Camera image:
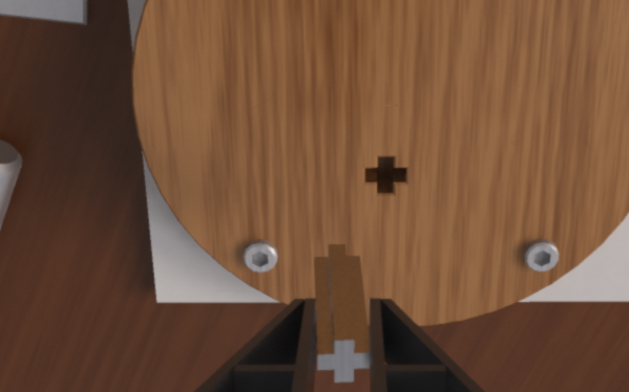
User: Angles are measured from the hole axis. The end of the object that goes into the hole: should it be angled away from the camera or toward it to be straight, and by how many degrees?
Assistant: Away from the camera, 3°

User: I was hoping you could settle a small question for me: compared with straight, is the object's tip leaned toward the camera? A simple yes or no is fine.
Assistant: Yes

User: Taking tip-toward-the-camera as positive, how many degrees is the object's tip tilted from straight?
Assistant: 3 degrees

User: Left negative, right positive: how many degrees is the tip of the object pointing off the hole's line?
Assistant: -3°

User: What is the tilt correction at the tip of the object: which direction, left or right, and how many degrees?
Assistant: Right, 3°

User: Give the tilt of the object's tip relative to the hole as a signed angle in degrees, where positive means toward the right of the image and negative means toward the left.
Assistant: -3°

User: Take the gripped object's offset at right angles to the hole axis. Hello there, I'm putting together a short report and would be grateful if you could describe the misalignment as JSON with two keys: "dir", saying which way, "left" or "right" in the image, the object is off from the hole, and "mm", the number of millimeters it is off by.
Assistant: {"dir": "left", "mm": 9}

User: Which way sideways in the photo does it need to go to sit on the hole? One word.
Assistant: right

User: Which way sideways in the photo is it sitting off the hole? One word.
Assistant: left

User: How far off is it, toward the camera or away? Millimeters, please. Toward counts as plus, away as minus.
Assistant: -2 mm

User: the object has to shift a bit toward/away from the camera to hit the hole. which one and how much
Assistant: toward, 2 mm
